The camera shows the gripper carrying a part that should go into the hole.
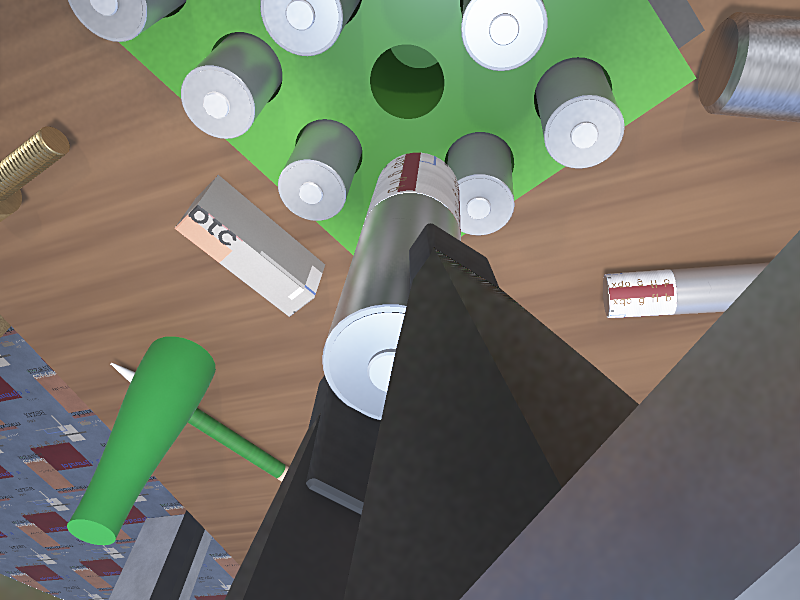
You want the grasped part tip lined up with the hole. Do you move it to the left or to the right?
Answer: left
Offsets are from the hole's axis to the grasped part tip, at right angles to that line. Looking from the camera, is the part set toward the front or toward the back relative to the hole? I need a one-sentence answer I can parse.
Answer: It is set toward the back.
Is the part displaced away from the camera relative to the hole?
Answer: Yes
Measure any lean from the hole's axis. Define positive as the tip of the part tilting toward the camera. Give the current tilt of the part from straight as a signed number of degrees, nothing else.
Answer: -10
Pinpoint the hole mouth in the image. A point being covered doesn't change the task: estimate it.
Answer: (407, 83)
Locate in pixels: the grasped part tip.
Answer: (417, 193)
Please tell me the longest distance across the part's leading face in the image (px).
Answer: 83
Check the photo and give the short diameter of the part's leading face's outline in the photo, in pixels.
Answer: 79
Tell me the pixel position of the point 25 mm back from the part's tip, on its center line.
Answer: (411, 239)
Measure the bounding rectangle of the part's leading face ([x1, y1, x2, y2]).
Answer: [376, 152, 459, 231]
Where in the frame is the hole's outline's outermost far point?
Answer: (400, 118)
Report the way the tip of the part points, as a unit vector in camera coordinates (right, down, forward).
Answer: [0.07, -0.49, 0.87]
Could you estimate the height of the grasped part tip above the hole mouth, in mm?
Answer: 45
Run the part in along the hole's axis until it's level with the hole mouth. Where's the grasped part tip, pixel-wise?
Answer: (430, 111)
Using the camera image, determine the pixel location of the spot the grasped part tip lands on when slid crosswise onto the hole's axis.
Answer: (387, 160)
